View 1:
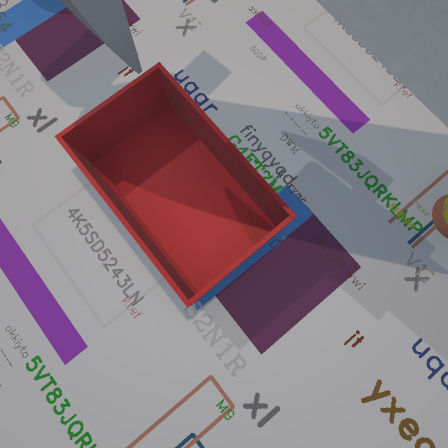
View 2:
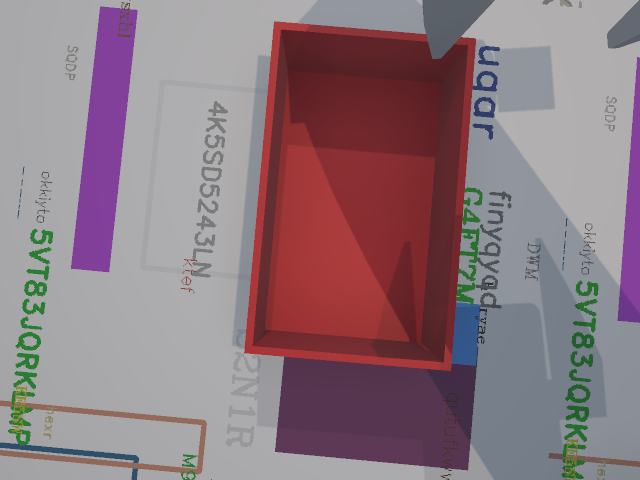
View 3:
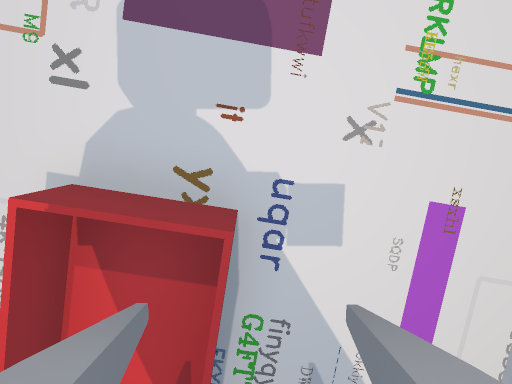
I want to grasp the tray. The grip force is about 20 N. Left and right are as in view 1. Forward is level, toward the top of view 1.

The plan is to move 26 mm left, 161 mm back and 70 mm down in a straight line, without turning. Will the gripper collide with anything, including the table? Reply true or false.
true
